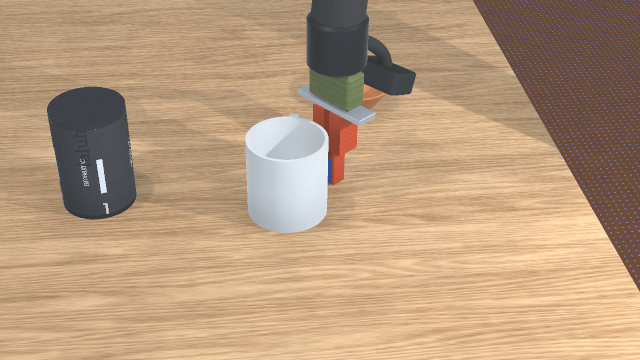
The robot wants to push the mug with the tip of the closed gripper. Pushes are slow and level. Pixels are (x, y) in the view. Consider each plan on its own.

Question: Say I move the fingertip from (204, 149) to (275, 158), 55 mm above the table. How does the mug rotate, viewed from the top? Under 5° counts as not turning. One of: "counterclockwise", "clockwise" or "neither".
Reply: neither

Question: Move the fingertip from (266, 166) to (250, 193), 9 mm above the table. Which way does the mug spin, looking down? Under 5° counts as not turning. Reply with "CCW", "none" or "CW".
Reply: CCW

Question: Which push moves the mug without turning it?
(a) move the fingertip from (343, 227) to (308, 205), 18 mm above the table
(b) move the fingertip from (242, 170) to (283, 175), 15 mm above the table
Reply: (a)
